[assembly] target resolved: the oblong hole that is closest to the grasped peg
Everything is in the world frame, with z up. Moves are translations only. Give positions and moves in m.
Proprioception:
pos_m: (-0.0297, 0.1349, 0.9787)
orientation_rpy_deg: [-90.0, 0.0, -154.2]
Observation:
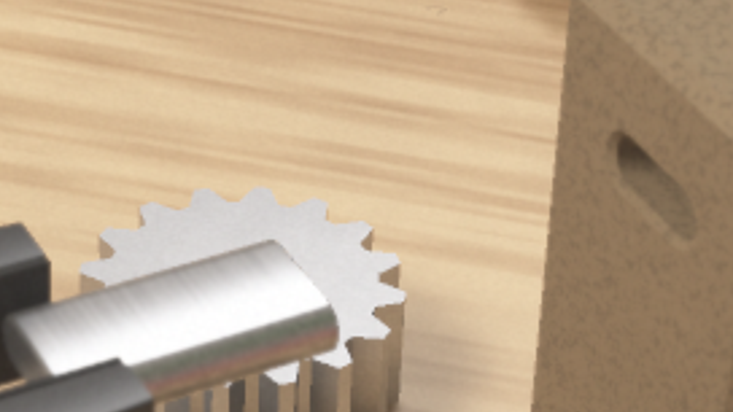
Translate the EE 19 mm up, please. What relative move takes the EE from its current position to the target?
(0.0000, 0.0000, 0.0190)
